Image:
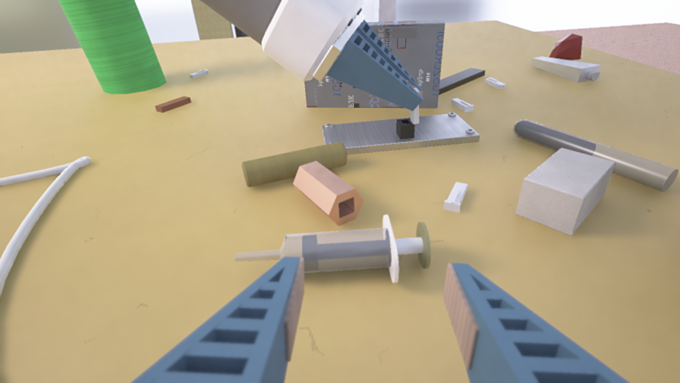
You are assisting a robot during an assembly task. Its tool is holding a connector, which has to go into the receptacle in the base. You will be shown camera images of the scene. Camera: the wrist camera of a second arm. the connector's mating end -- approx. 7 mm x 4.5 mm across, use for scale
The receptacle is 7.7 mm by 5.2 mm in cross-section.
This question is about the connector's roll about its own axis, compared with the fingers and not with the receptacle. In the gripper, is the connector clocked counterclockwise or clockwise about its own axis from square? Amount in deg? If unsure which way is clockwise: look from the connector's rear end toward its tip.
Unclear from this view: probably between 10° counterclockwise and 59° counterclockwise. I'd look again from closer, or from another side.
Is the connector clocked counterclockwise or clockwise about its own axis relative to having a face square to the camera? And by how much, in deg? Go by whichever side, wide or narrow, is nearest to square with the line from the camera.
Can't tell exactly from this view: probably between 12° clockwise and 37° counterclockwise. I'd look again from closer, or from another side.
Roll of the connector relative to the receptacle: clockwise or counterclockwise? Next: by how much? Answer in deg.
Unclear from this view: somewhere between 6° clockwise and 42° counterclockwise. I'd look again from closer, or from another side.
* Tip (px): (414, 122)
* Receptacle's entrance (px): (405, 121)
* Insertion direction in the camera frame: [0.05, 0.85, 0.53]
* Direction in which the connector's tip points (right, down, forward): [0.13, 0.82, 0.56]
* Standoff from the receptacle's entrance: 0.4 mm
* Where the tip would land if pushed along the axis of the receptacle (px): (414, 122)
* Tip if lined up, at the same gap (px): (405, 121)
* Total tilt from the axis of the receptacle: 5°
